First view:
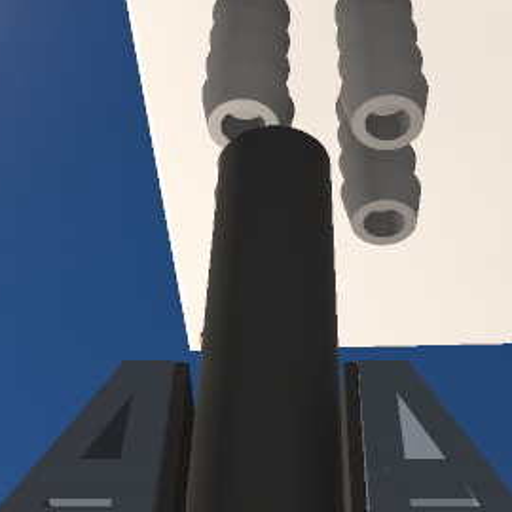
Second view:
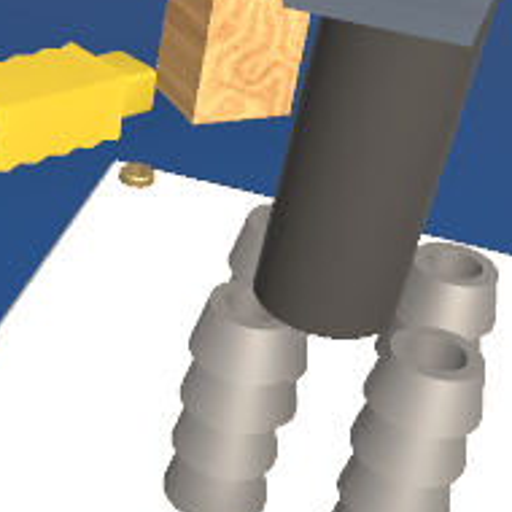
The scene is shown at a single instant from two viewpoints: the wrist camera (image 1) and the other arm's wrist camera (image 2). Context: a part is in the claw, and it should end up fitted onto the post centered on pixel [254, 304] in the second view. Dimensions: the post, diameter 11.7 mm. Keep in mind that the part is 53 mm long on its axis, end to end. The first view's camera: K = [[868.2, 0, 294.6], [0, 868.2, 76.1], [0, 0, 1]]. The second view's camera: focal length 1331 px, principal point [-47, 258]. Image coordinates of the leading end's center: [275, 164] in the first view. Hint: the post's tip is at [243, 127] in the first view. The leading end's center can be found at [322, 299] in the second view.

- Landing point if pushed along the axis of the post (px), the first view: [275, 162]
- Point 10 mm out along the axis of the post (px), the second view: [271, 220]
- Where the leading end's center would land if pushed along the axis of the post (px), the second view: [321, 302]
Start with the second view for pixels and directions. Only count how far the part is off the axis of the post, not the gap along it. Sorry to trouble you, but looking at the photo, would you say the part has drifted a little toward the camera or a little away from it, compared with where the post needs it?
away
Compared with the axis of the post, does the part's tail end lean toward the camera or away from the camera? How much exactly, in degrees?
0 degrees
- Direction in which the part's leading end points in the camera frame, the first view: [0.00, -0.63, 0.77]
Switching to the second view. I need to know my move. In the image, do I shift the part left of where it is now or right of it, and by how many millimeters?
Left of it, 6.6 mm
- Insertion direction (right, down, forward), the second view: [-0.06, 0.84, 0.54]
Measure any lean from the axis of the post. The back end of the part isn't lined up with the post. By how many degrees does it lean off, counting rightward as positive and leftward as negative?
+2°
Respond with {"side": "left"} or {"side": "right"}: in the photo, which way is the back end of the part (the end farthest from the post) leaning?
{"side": "right"}
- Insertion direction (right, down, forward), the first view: [0.00, -0.61, 0.79]
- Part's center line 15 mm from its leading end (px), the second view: [358, 173]
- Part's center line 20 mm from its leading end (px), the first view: [271, 289]
